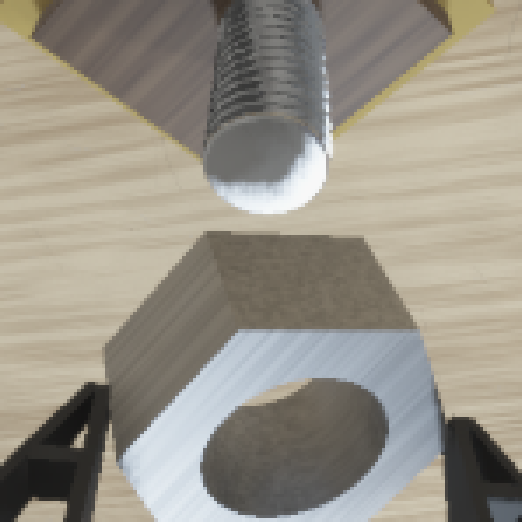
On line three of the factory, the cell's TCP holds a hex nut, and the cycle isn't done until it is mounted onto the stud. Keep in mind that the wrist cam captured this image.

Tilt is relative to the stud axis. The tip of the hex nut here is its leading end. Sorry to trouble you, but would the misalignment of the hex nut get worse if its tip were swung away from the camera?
Yes
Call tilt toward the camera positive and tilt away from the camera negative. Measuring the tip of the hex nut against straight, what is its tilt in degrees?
-11°
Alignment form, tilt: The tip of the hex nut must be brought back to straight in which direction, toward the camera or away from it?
The tip must be brought back 11° toward the camera.
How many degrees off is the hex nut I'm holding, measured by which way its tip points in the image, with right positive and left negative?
-15°
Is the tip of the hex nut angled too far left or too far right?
Too far left
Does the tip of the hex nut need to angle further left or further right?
Further right
